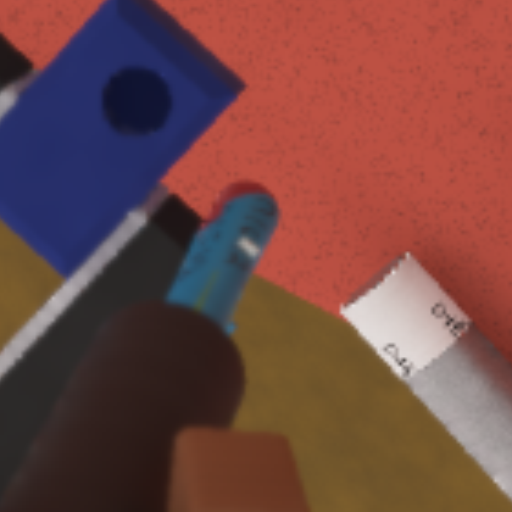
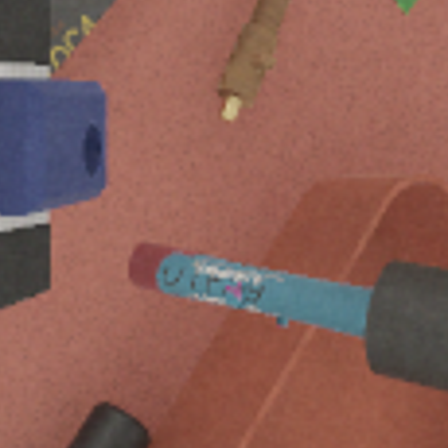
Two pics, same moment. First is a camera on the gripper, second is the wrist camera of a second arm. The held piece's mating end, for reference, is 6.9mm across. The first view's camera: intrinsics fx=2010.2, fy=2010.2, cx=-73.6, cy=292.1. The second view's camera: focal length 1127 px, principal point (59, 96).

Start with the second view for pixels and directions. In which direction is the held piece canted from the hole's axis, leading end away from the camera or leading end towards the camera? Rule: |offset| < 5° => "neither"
away

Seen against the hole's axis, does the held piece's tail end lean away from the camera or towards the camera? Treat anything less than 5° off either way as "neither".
towards

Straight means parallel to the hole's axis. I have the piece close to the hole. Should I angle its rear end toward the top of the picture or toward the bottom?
Top

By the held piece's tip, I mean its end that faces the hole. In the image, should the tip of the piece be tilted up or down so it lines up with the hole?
down

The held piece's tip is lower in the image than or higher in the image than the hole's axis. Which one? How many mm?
lower, 16.7 mm

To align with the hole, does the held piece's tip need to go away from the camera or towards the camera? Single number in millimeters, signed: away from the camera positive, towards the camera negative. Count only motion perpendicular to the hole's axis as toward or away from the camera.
-2.4

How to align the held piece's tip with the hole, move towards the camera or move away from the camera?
towards
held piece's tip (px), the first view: (247, 208)
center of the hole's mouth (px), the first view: (136, 102)
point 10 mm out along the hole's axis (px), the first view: (124, 111)
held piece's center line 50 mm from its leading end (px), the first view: (133, 439)
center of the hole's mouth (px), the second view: (93, 149)
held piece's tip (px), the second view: (141, 264)
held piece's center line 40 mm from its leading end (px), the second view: (407, 321)
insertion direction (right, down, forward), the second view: [-0.93, 0.00, 0.36]
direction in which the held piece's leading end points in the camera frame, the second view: [-0.79, -0.09, 0.61]
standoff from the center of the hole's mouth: 7.2 mm
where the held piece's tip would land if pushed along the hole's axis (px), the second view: (95, 261)
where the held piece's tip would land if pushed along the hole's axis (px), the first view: (252, 199)
